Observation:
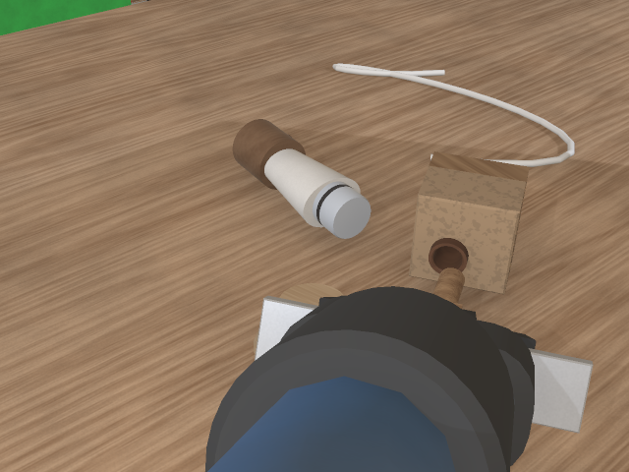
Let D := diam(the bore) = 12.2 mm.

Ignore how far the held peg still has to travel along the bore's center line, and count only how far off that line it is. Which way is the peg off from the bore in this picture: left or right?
right

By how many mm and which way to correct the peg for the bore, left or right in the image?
4 mm left

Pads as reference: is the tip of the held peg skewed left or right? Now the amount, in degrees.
2 degrees right

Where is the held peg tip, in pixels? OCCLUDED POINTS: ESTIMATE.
x=452, y=278

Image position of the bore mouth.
x=447, y=259

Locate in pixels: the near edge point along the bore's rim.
x=451, y=247

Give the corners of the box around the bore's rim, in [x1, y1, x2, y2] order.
[432, 247, 462, 272]

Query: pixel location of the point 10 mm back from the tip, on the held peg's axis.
x=447, y=290

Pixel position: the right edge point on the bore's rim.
x=461, y=264

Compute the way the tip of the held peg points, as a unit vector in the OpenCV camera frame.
[0.30, -0.47, 0.83]

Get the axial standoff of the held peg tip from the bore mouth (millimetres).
12

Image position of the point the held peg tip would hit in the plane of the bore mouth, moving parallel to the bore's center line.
x=457, y=261

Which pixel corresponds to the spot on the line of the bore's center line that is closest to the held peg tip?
x=442, y=275

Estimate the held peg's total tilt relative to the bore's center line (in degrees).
3
